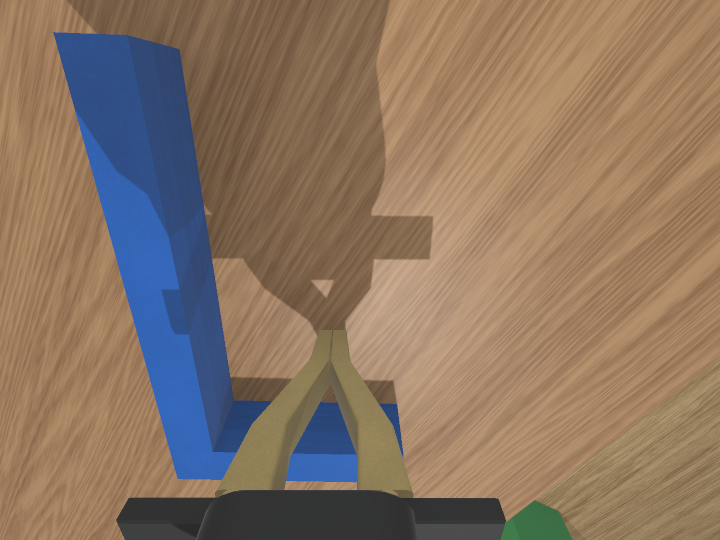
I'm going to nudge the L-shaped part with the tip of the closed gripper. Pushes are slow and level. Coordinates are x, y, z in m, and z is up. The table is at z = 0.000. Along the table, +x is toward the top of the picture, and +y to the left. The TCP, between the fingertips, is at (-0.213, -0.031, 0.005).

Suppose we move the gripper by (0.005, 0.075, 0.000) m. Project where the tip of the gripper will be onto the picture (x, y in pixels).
(154, 331)

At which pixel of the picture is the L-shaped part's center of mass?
(228, 351)

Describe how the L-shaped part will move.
It slides along with almost no turn.
